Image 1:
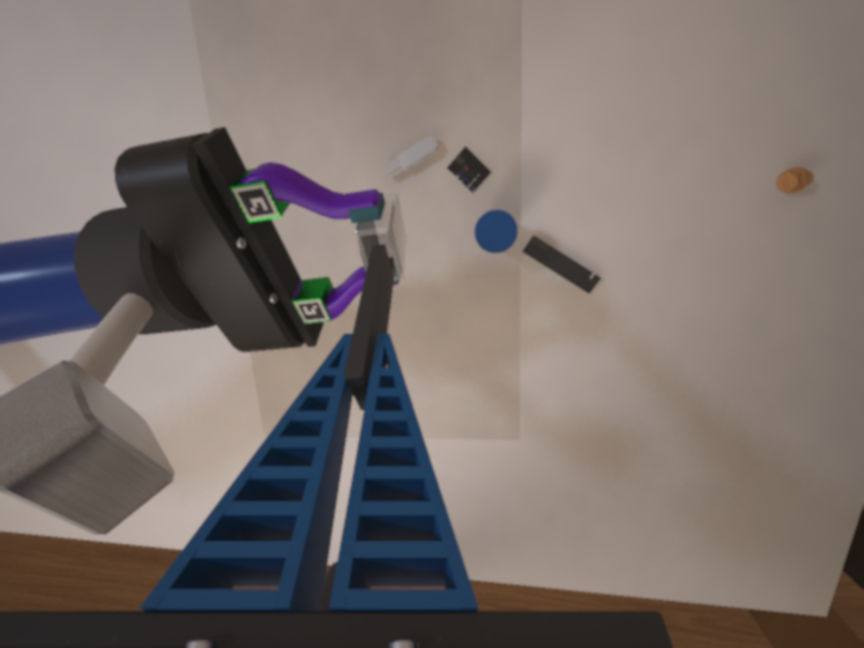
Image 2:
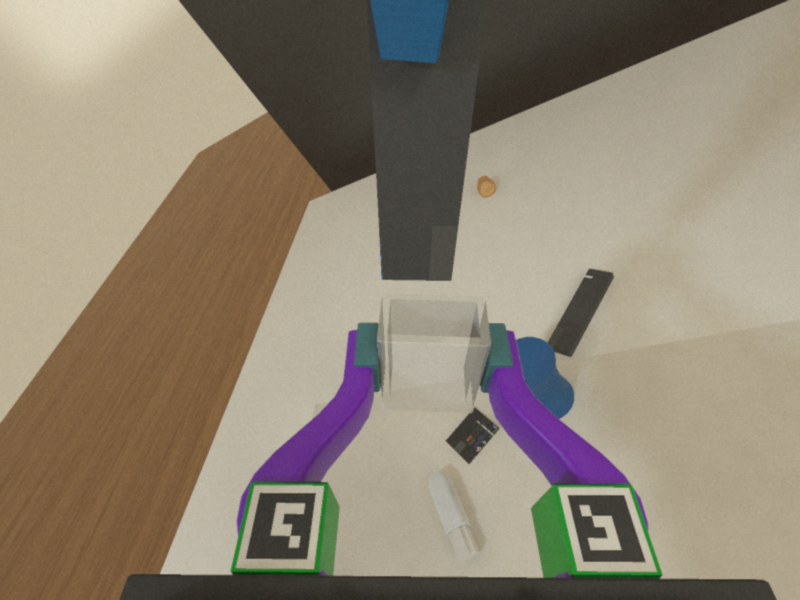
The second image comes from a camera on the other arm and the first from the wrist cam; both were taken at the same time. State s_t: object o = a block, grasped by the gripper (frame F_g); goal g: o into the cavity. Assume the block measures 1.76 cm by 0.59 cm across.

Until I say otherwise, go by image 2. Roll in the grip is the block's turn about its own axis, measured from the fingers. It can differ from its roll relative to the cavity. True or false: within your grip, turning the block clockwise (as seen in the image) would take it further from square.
False
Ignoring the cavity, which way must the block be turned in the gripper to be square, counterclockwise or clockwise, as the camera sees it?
It must be turned clockwise in the gripper.
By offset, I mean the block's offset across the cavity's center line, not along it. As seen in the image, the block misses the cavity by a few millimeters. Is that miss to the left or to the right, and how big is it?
To the left, 5 mm
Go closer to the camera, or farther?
Closer.
